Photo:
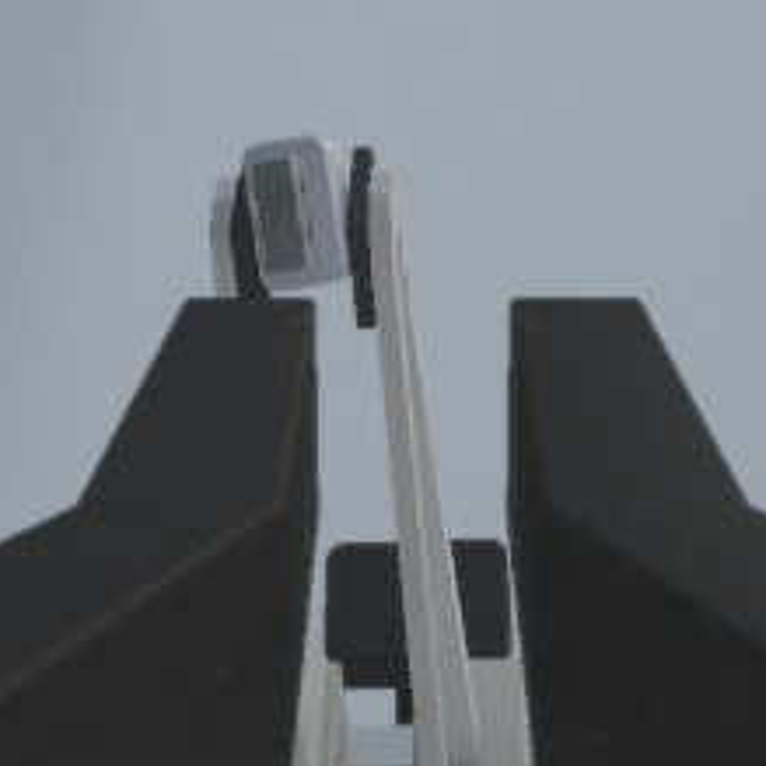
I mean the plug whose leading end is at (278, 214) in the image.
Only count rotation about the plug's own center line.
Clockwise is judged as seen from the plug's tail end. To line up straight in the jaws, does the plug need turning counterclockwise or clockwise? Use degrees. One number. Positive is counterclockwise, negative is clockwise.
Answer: 7.5
